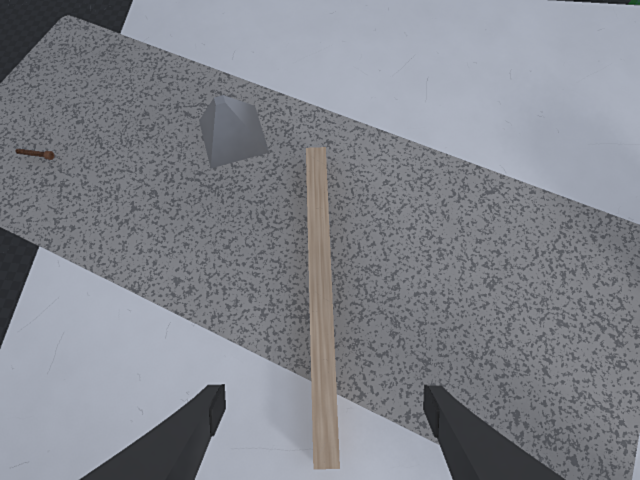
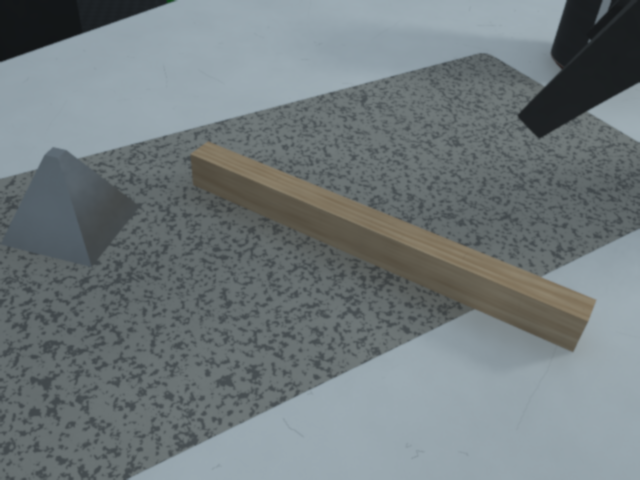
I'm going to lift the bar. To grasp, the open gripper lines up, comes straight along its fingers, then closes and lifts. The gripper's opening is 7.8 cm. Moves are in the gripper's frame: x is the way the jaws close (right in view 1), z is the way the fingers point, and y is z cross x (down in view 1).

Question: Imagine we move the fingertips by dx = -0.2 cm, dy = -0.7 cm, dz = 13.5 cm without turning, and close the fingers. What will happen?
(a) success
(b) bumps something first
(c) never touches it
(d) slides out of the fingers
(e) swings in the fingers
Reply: a
